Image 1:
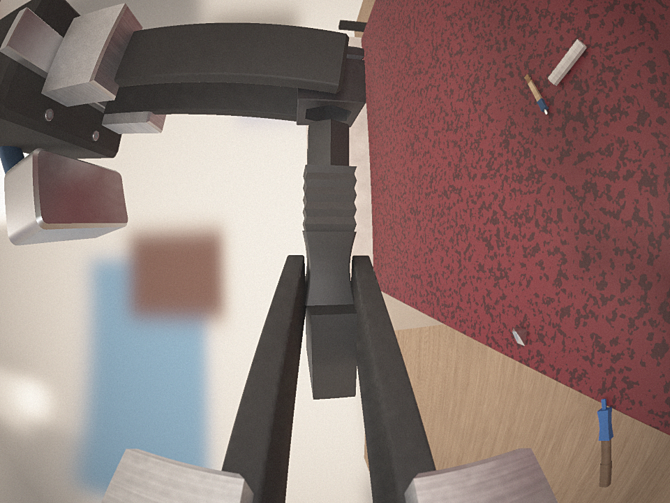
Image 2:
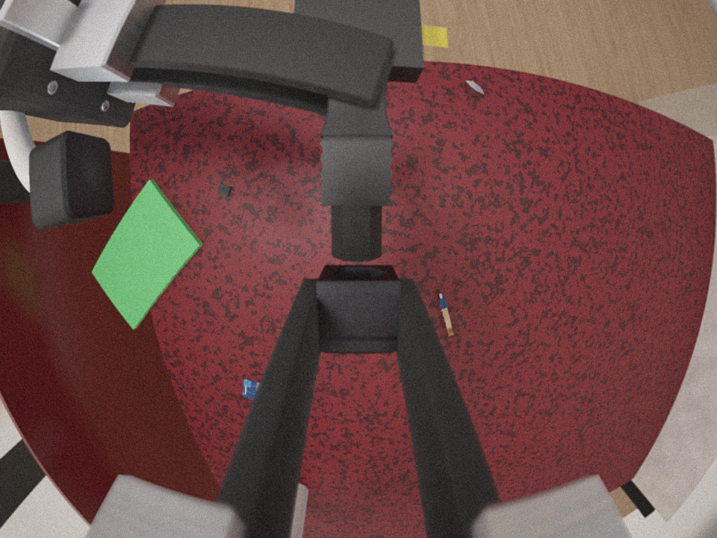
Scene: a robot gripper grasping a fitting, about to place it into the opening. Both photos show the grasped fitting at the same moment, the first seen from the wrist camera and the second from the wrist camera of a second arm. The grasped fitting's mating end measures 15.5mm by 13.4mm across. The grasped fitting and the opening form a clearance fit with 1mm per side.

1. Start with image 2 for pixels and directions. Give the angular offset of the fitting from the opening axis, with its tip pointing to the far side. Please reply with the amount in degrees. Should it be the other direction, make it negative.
0
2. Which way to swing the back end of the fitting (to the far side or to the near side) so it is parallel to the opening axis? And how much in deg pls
0°
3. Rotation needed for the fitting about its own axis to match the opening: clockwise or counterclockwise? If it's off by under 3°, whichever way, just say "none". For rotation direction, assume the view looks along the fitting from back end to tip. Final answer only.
none
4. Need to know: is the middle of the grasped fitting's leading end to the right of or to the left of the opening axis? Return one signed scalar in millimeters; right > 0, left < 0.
-0.6
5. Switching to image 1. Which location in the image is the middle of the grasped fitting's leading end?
(327, 126)
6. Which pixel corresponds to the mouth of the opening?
(327, 114)
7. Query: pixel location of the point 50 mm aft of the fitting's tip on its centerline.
(326, 272)
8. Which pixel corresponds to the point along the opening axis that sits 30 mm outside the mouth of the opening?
(327, 198)
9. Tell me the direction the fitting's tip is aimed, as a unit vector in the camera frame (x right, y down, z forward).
[0.01, -1.00, -0.09]
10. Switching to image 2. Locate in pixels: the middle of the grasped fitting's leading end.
(356, 257)
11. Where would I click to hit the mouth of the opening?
(358, 272)
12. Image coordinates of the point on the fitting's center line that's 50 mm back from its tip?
(356, 97)
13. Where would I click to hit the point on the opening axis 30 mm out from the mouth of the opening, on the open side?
(358, 175)
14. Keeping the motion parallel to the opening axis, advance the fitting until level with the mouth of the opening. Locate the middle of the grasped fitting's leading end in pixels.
(356, 272)
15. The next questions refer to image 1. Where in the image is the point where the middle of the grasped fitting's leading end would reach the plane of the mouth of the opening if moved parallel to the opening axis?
(327, 114)
